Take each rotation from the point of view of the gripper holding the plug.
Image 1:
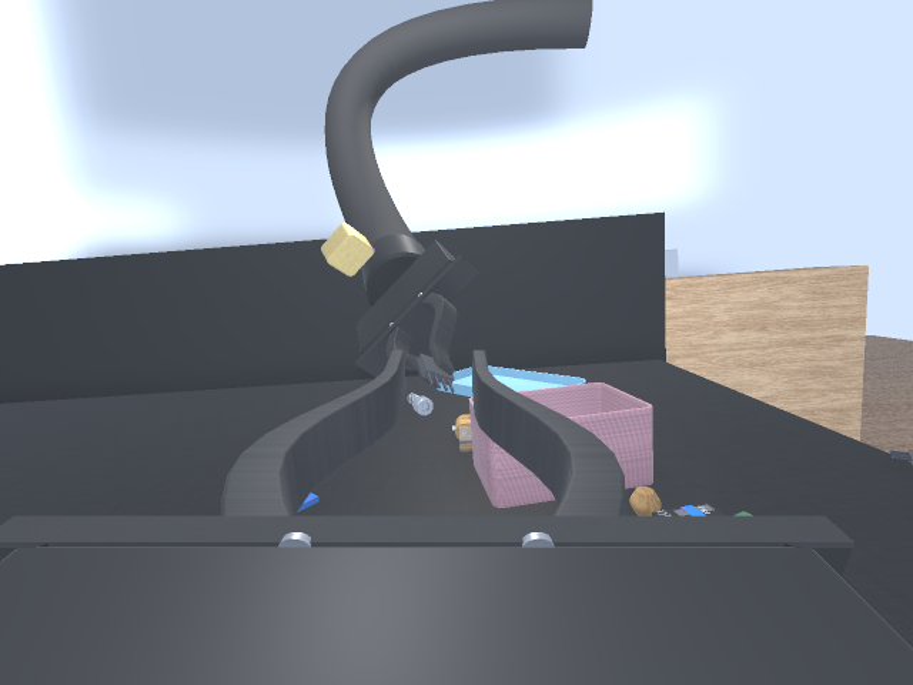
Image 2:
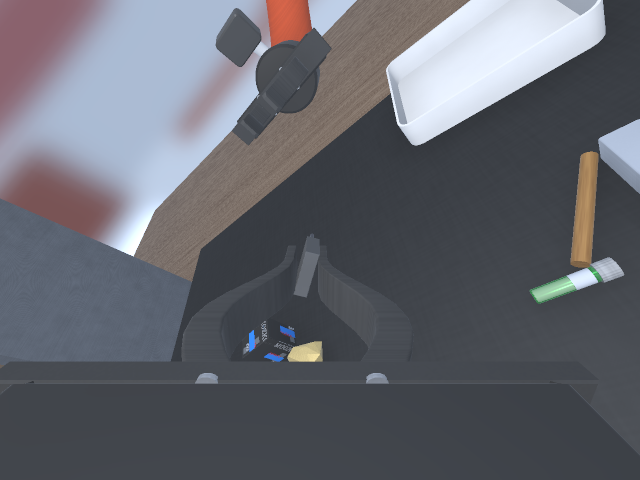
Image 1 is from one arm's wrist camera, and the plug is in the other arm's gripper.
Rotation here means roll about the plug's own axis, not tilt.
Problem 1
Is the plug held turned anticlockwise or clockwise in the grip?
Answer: clockwise
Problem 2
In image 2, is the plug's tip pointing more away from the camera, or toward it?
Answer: away
